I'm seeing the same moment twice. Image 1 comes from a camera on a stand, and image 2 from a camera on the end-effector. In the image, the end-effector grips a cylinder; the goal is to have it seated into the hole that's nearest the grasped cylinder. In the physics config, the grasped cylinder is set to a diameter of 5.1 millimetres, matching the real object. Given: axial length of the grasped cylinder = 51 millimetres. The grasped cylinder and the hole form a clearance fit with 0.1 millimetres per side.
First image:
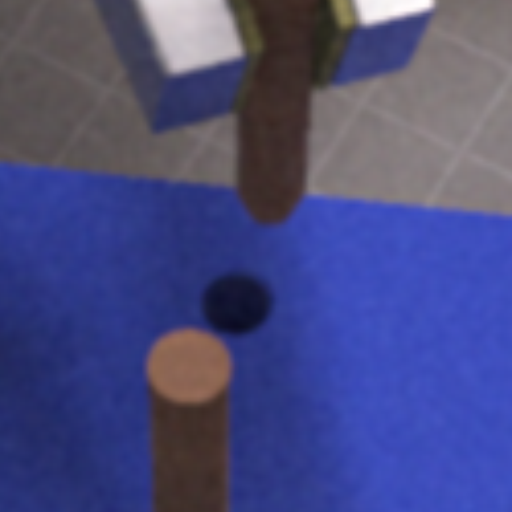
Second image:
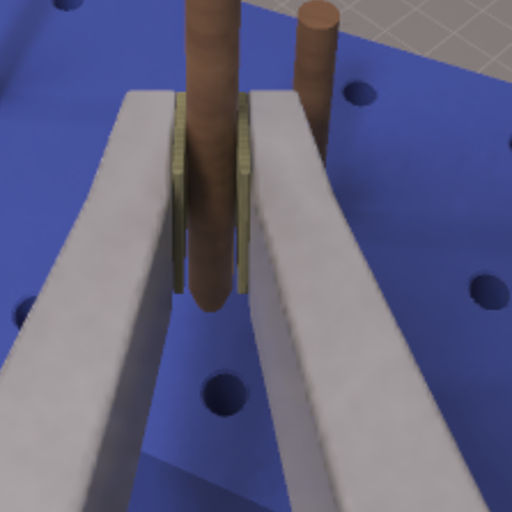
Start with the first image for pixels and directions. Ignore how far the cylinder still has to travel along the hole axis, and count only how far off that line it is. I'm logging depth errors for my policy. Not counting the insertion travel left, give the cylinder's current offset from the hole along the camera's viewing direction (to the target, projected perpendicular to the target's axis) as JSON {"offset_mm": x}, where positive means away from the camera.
{"offset_mm": -1.2}
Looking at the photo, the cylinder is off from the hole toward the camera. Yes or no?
Yes
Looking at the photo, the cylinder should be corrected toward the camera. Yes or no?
No
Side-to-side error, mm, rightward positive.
2.4 mm
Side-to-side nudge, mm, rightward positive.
-2.4 mm
